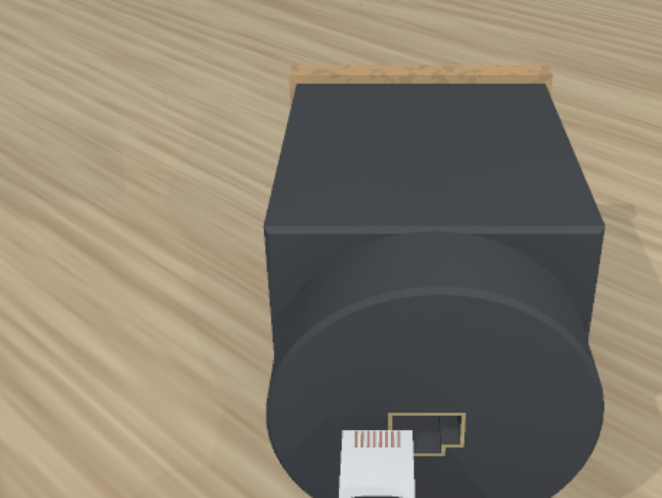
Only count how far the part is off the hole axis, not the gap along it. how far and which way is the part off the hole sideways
8.5 mm left
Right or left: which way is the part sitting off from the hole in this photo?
left
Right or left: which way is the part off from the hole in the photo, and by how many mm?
Left, 8.5 mm
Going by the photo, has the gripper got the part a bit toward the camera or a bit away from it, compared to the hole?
A bit toward the camera, 4.1 mm.
